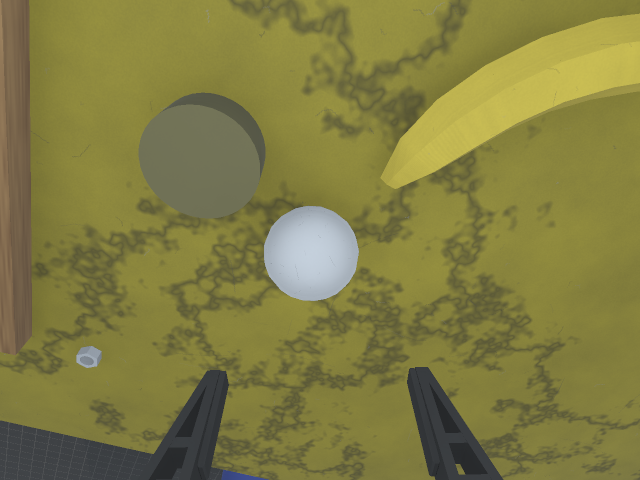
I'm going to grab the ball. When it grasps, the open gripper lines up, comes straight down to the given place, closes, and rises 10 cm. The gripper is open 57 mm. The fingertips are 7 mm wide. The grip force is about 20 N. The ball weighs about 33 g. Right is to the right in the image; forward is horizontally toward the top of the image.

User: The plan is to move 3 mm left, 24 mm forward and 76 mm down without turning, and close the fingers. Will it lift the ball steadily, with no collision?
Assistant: No.
